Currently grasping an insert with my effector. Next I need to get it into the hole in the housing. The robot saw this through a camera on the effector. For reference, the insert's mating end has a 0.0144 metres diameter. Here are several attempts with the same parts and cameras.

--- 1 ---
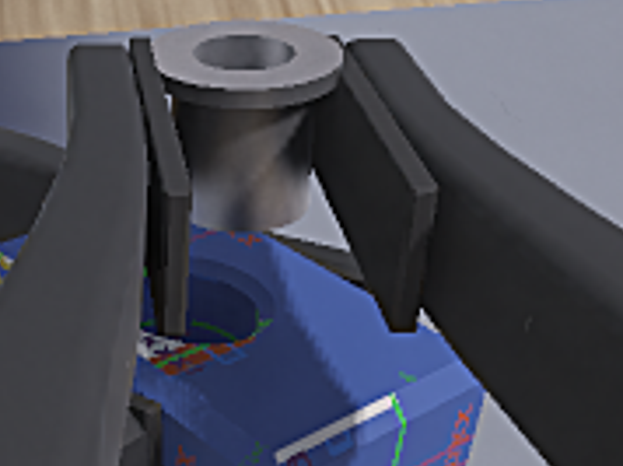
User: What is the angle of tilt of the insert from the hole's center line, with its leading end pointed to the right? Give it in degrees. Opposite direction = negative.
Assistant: +6
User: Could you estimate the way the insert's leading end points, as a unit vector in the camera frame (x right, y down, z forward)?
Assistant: [0.06, 0.89, 0.44]

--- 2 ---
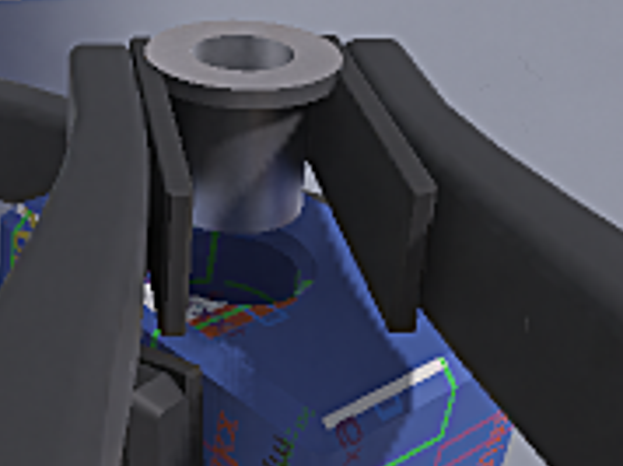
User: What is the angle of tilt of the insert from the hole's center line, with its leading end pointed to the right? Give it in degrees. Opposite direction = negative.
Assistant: +4
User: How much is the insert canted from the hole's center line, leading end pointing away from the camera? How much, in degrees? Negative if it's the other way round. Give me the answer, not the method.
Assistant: -1
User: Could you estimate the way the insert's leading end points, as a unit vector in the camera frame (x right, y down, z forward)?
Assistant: [0.02, 0.89, 0.45]

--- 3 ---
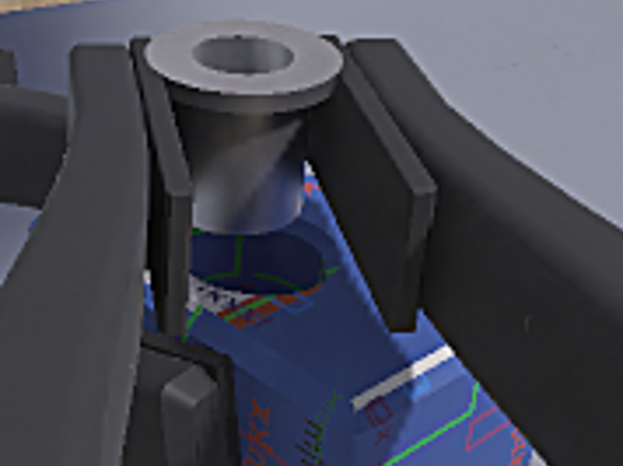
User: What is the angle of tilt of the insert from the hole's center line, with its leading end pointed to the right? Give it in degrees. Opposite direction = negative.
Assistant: 0
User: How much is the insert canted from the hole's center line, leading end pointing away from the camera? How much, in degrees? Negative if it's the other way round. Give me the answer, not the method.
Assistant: 0
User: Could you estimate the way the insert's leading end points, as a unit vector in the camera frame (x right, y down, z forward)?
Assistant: [0.03, 0.88, 0.47]

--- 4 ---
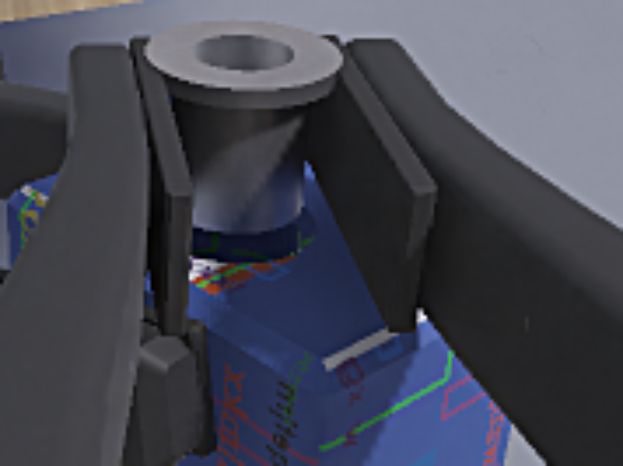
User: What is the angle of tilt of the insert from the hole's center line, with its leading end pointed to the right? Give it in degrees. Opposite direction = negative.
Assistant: 0
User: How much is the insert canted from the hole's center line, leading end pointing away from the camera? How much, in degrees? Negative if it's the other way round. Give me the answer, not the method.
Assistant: 0
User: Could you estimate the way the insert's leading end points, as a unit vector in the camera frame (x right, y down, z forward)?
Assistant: [0.02, 0.89, 0.45]

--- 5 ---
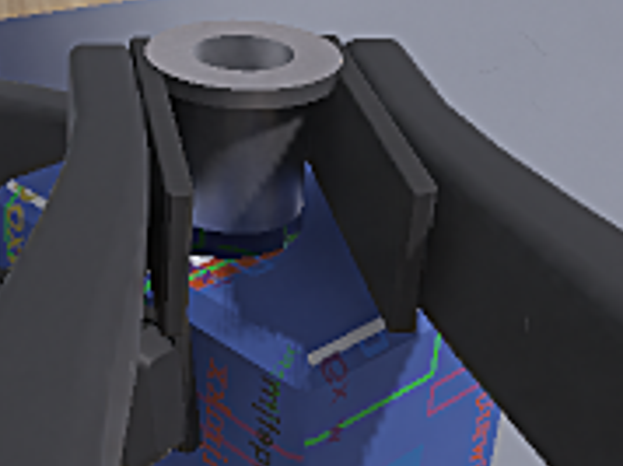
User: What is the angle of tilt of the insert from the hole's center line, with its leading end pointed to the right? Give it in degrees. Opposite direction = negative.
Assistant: 0
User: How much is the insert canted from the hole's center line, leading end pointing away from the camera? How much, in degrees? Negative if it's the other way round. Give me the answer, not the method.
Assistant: 0
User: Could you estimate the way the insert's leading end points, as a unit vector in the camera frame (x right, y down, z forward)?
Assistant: [0.02, 0.89, 0.45]

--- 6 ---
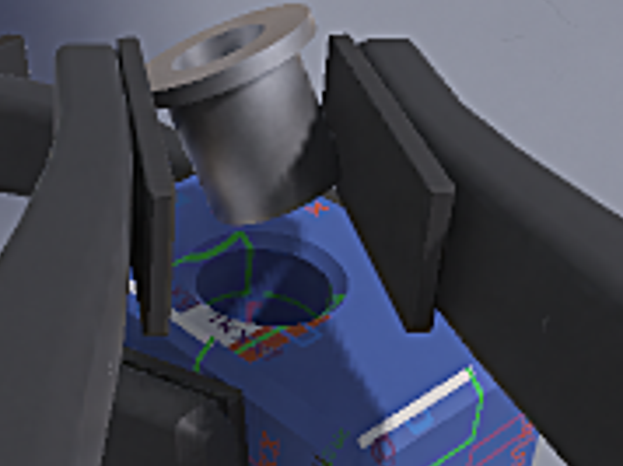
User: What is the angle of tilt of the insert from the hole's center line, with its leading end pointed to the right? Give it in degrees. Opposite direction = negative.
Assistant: +26
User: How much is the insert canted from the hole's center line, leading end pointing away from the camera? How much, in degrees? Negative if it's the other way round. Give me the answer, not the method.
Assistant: -9
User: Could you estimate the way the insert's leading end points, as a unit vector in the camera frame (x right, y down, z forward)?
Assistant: [0.43, 0.87, 0.25]

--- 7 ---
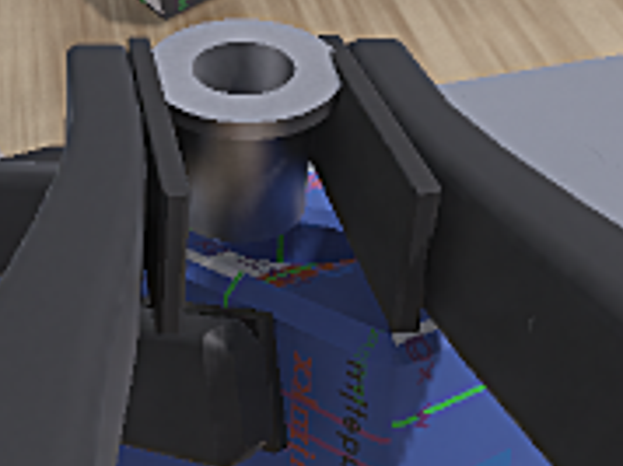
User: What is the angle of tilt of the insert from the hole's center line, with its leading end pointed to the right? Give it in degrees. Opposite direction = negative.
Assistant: -2
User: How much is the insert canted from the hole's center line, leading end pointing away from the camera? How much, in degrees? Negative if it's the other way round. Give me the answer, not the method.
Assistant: +18
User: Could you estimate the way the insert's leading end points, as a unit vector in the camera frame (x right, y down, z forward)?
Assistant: [0.08, 0.80, 0.59]

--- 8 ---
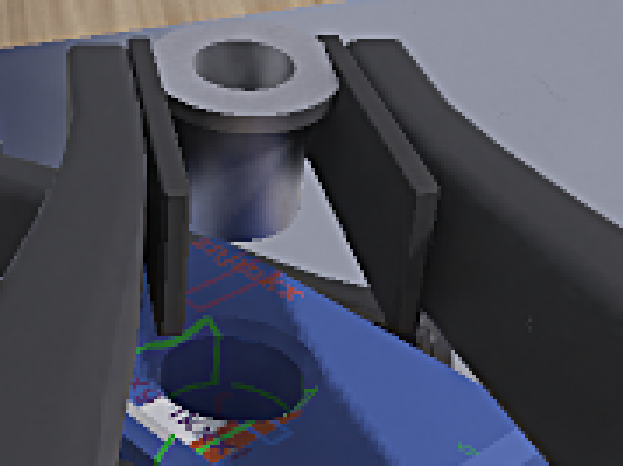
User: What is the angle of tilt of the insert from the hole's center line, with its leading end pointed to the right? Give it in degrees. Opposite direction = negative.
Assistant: -1
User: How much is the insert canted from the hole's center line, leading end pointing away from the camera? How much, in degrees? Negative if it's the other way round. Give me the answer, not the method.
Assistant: +7
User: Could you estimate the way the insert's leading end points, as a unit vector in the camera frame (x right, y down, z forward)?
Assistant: [0.03, 0.82, 0.57]
